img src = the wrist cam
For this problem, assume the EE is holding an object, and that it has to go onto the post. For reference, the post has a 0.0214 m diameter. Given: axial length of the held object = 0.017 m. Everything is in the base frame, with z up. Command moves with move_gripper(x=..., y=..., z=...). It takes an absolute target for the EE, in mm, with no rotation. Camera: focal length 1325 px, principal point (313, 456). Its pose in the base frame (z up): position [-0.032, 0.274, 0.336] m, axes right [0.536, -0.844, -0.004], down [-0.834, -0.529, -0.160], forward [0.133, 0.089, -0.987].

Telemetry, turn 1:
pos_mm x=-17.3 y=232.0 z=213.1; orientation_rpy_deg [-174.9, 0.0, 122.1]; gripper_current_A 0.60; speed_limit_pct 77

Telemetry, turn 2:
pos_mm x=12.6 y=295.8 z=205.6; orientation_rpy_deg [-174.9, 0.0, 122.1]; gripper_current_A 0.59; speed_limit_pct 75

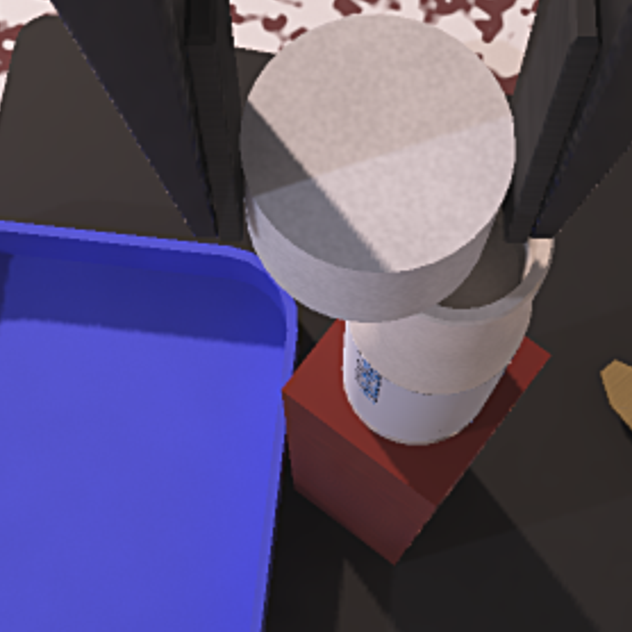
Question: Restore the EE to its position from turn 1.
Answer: move_gripper(x=-17.3, y=232.0, z=213.1)
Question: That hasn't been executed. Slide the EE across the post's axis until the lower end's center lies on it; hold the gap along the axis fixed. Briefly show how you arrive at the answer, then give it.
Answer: Now at x=12.6 y=295.8 z=205.6
Move by x=5.2 y=-9.5 z=0.0
x: 12.6 + 5.2 = 17.8
y: 295.8 - 9.5 = 286.3
z: 205.6 + 0.0 = 205.6
Answer: move_gripper(x=17.8, y=286.3, z=205.6)
